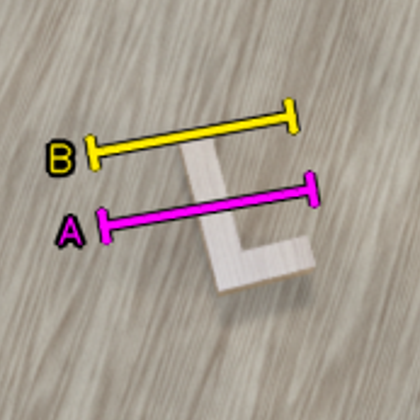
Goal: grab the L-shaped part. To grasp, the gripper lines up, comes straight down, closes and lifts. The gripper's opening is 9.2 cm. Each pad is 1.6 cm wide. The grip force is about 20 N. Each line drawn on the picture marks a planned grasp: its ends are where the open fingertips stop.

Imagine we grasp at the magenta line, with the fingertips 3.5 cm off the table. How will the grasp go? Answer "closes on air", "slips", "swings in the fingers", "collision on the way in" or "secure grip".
closes on air
